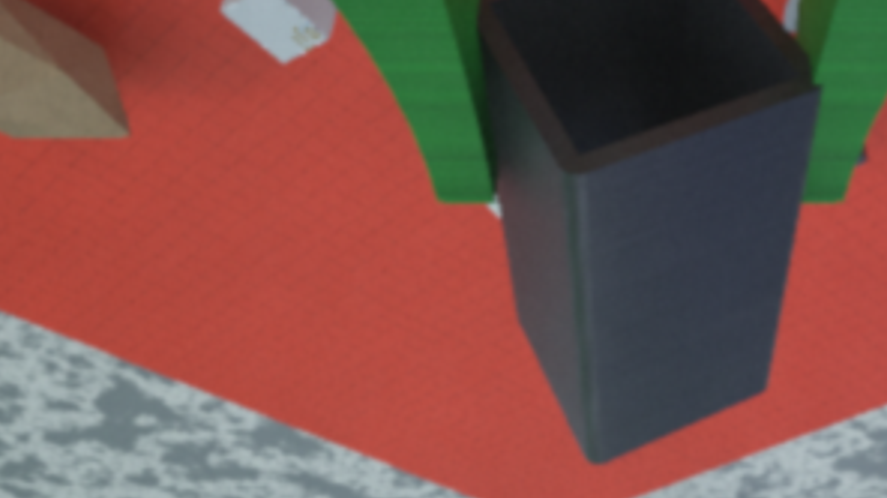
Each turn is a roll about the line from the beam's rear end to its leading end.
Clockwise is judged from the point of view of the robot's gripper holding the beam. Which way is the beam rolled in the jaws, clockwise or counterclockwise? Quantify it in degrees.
Counterclockwise, 26°
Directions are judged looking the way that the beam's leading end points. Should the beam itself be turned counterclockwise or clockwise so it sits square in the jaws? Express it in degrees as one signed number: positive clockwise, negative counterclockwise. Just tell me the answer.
+26
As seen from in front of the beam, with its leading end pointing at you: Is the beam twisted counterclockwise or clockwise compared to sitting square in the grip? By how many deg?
Clockwise, 26°
